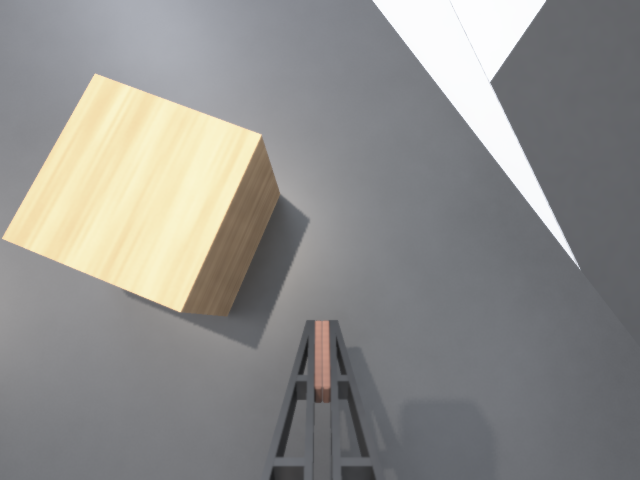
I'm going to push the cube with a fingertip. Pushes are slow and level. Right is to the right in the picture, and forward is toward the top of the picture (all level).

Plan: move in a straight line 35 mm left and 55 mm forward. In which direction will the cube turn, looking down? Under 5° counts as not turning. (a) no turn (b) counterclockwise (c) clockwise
b
